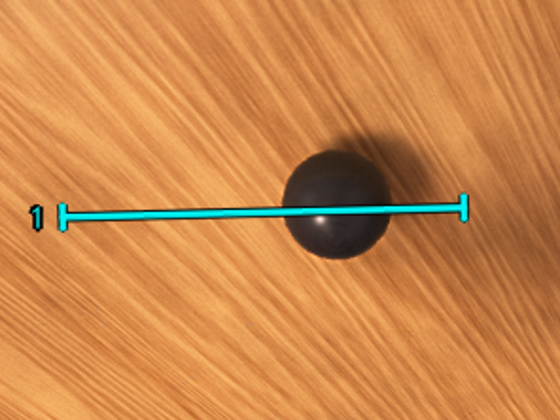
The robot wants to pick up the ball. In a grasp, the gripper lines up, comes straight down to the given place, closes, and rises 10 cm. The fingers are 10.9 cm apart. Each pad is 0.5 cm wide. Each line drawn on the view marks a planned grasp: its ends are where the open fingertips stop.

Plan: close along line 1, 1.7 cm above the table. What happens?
It's held firmly, and lifts cleanly.
